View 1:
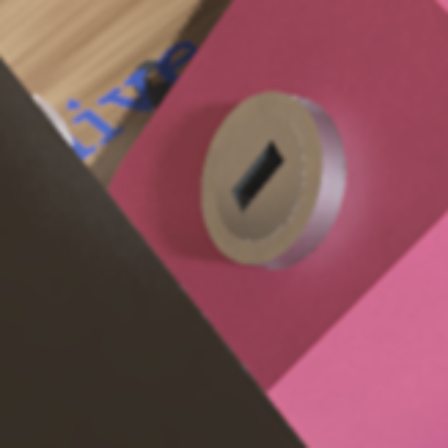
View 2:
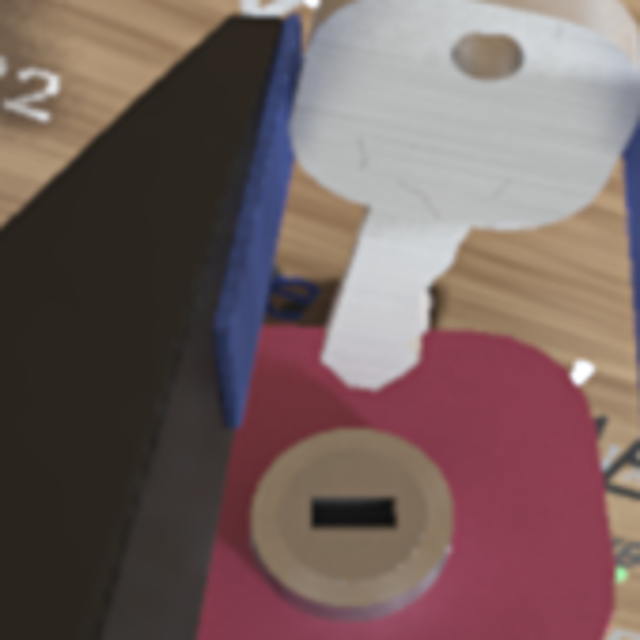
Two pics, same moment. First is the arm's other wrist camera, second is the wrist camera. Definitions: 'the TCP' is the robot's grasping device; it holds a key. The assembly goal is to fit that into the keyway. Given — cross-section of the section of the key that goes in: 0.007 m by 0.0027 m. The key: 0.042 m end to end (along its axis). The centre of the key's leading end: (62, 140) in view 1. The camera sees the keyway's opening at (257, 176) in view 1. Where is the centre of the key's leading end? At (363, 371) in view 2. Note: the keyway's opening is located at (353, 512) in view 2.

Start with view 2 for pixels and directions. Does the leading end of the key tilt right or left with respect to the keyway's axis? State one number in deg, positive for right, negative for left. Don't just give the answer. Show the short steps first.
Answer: Leading end at (363, 371)
30 mm back along its center line: (456, 121)
If it were straight, that would be at (387, 69)
The difference has a component of 71.5 px right
At about 16.73 px/mm, that's 71.5 / 16.73 = 4.3 mm
Its back end leans asin(4.3 / 30) = 8° that way, so its leading end points left
=> -8
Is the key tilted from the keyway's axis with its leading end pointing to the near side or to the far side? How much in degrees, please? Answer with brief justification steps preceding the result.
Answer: If it were straight, the key would be seen about 37° from end-on
It's seen about 31° from end-on
Its back end leans 37 - 31 = 6° to the near side, so its leading end points to the far side
=> Far side, 6 degrees
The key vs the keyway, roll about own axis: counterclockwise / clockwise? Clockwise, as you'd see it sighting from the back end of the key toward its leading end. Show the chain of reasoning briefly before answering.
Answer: Across its leading end, its midline runs from (349, 369) to (376, 374)
Matched to the keyway, that would run from (349, 370) to (376, 372)
So it's rolled about 5° clockwise
=> Clockwise
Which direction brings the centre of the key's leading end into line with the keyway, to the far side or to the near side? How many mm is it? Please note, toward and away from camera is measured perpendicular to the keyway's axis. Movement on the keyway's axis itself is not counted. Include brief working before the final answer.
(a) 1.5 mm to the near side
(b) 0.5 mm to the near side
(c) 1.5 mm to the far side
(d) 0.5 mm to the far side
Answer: View 2: leading end at (363, 371), keyway at (353, 512)
View 1: leading end at (62, 140), keyway at (257, 176)
Let g be the gap along the axis, d the offset away from view 2's camera, and s the offset to the right in view 2
s ≈ -0.2 mm
In view 2 it looks 10.2 mm out along the axis: 0.52 g + 0.85 d = 10.2
In view 1 it looks 16.8 mm out along the axis: 0.79 g + 0.48 d - 0.38 s = 16.8
Solving: g = 22.1 mm, d = -1.5 mm
=> c
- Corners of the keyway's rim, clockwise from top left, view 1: (272, 139), (285, 161), (242, 213), (230, 191)
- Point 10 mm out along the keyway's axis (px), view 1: (170, 155)
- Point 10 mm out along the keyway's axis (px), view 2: (359, 446)
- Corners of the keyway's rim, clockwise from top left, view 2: (311, 496), (396, 496), (396, 528), (309, 529)
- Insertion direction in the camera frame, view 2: [-0.13, 0.74, 0.65]
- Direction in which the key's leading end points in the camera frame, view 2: [-0.27, 0.64, 0.72]
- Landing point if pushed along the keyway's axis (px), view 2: (350, 528)
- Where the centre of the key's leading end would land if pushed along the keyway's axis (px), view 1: (261, 189)
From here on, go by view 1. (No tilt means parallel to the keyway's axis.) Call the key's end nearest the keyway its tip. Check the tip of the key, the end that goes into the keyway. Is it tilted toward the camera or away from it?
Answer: Away from it
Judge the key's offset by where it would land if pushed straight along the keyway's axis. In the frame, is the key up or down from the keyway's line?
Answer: It's down from the line in the frame.
